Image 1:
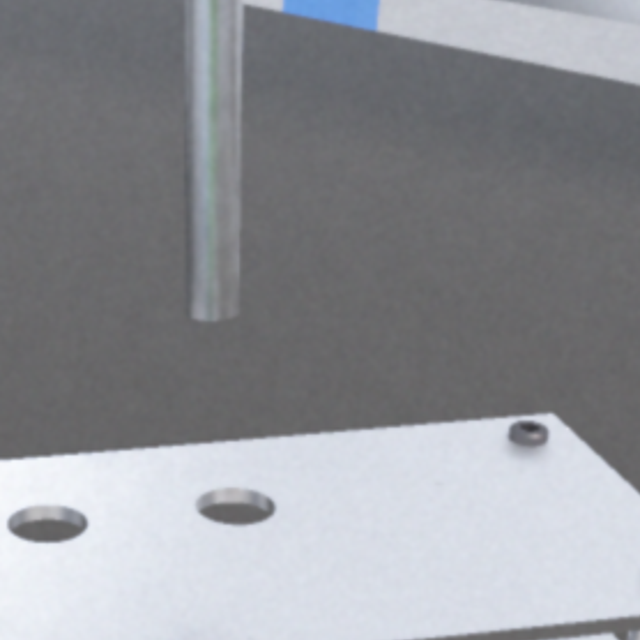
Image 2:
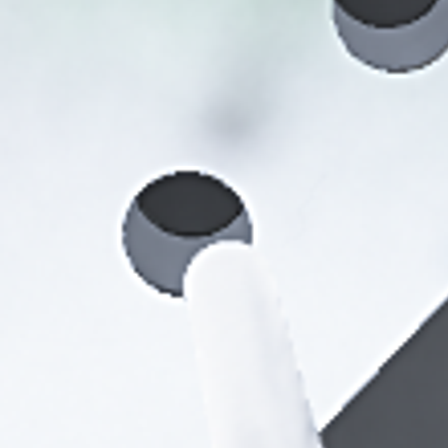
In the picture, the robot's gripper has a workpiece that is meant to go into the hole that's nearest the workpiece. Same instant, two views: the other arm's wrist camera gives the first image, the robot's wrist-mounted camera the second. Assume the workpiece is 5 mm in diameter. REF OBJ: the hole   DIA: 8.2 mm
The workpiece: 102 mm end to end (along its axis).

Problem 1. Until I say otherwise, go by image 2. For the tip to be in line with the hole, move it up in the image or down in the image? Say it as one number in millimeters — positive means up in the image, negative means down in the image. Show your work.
Tip at (230, 285), hole at (187, 235)
Gap along the axis ≈ 20.4 mm
Pushed straight in, it lands at (231, 205)
Its miss has a component of 29.3 px up in the image
Scale that way ≈ 15.67 px/mm
Offset = 29.3 / 15.67 = 1.9 mm
Answer: -1.9

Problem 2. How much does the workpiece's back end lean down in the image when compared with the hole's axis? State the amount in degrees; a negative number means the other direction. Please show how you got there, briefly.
Tip at (230, 285)
20 mm back along its center line: (253, 388)
If it were straight, that would be at (228, 382)
The difference has a component of 7.0 px down in the image
At about 19.19 px/mm, that's 7.0 / 19.19 = 0.4 mm
Its back end leans asin(0.4 / 20) = 1° that way, so its tip points up in the image
Answer: 1

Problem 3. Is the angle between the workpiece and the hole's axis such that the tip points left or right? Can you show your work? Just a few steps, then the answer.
Tip at (230, 285)
20 mm back along its center line: (253, 388)
If it were straight, that would be at (228, 382)
The difference has a component of 25.0 px right
At about 19.98 px/mm, that's 25.0 / 19.98 = 1.3 mm
Its back end leans asin(1.3 / 20) = 4° that way, so its tip points left
Answer: Left
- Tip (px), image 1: (212, 312)
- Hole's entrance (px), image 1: (235, 506)
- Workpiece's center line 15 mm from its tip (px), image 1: (212, 148)
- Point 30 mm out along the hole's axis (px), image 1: (253, 211)
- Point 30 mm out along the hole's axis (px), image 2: (177, 363)
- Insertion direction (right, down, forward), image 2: [-0.05, -0.27, 0.96]
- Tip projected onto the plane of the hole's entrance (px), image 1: (202, 505)

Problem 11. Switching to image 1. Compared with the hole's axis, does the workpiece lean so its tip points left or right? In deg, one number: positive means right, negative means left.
3

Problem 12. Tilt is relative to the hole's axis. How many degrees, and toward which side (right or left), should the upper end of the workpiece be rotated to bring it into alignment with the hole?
3° to the right
